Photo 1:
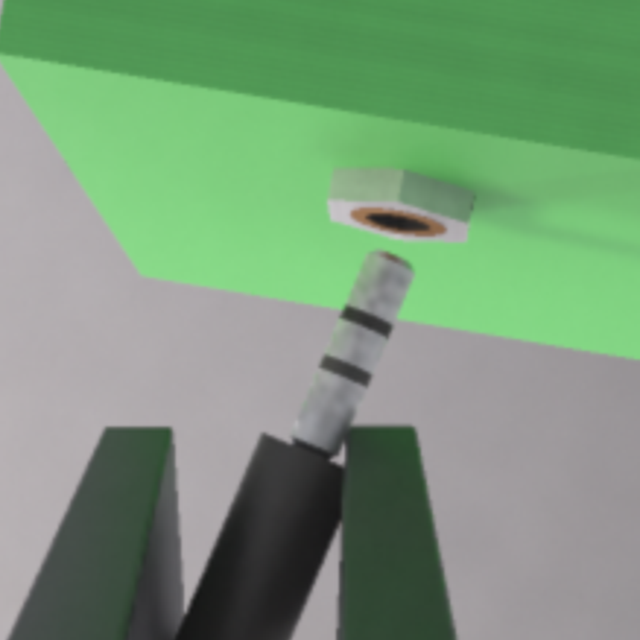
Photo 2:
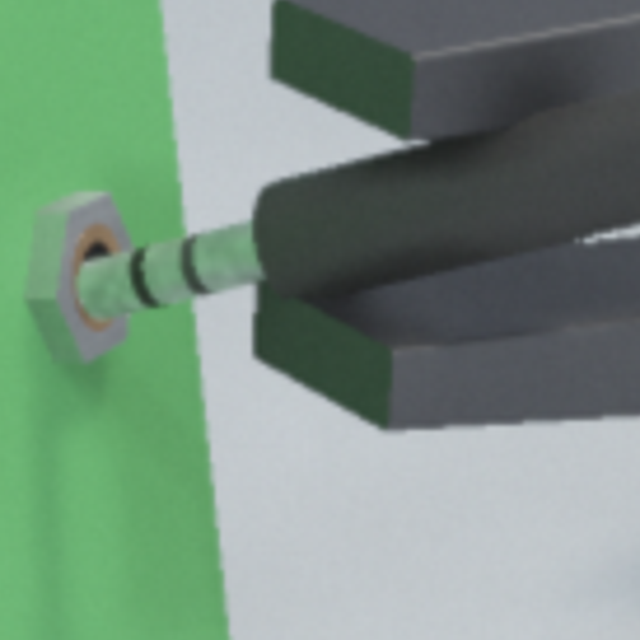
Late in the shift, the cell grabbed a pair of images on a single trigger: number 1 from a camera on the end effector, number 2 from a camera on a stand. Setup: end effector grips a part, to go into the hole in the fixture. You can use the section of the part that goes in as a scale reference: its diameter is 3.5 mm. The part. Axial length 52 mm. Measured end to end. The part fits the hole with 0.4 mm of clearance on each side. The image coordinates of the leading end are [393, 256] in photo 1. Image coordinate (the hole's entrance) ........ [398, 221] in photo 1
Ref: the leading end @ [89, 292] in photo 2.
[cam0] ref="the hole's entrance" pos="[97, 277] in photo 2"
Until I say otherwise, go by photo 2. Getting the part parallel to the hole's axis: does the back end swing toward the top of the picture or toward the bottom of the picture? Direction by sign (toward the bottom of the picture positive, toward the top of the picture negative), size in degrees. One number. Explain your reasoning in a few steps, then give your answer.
Leading end at [89, 292]
30 mm back along its center line: [533, 182]
If it were straight, that would be at [574, 295]
The difference has a component of 112.4 px toward the top of the picture
At about 18.64 px/mm, that's 112.4 / 18.64 = 6.0 mm
Its back end leans asin(6.0 / 30) = 12° that way, so its leading end points toward the bottom of the picture
=> 12
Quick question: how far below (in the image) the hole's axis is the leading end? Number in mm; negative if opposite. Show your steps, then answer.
Leading end at [89, 292], hole at [97, 277]
Gap along the axis ≈ 1.4 mm
Pushed straight in, it lands at [67, 292]
Its miss has a component of 15.3 px toward the bottom of the picture
Scale that way ≈ 17.34 px/mm
Offset = 15.3 / 17.34 = 0.9 mm
=> 0.9
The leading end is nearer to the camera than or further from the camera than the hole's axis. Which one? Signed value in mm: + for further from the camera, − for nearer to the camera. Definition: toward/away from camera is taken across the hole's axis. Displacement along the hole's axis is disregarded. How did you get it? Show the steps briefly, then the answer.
Photo 2: leading end at [89, 292], hole at [97, 277]
Photo 1: leading end at [393, 256], hole at [398, 221]
Let g be the gap along the axis, d the offset away from photo 2's camera, and s the offset downward in photo 2
s ≈ 0.9 mm
In photo 2 it looks -0.5 mm out along the axis: 0.88 g + 0.48 d = -0.5
In photo 1 it looks 2.3 mm out along the axis: 0.97 g - 0.22 d + 0.05 s = 2.3
Solving: g = 1.5 mm, d = -3.7 mm
=> -3.7
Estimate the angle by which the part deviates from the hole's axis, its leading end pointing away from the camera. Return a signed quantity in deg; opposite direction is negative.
8
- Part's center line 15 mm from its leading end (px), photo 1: [305, 466]
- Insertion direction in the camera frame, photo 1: [0.17, -0.98, 0.09]
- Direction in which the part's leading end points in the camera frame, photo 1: [0.39, -0.92, 0.01]
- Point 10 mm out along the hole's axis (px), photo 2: [251, 277]
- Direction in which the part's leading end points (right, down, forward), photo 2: [-0.81, 0.14, 0.57]
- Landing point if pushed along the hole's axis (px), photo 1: [397, 235]
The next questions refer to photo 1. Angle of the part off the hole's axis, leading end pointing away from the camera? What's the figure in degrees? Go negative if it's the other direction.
-5
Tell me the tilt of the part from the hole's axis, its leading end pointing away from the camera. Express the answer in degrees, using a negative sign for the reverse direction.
-5
